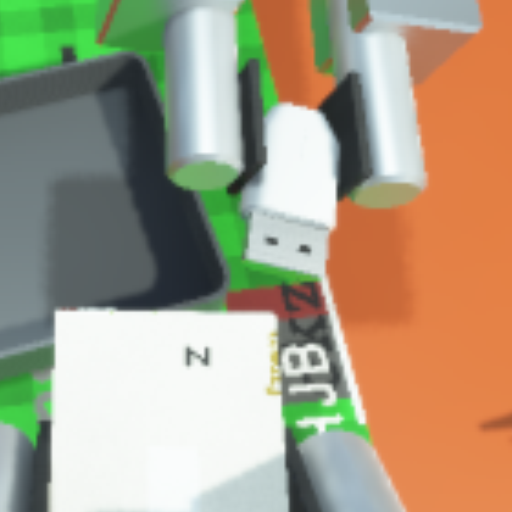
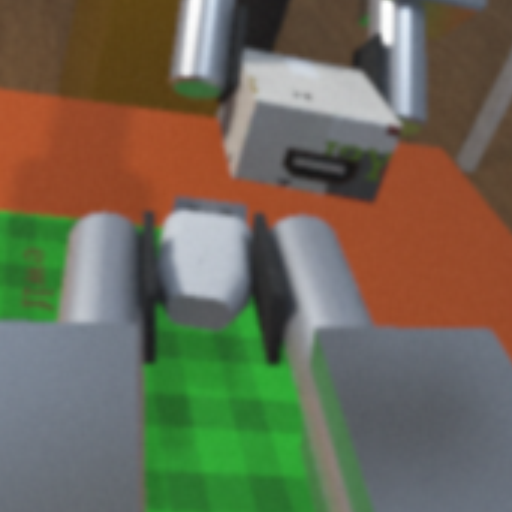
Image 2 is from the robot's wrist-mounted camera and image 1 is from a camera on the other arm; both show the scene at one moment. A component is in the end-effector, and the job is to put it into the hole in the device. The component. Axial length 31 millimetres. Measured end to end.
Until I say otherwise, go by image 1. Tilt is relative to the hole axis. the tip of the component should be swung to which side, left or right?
right

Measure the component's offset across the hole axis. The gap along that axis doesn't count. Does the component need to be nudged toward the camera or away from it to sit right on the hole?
Toward it

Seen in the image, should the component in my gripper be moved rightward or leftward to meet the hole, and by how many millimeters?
Leftward, 22.2 mm

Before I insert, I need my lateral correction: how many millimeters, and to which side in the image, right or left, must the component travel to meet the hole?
22.2 mm, left
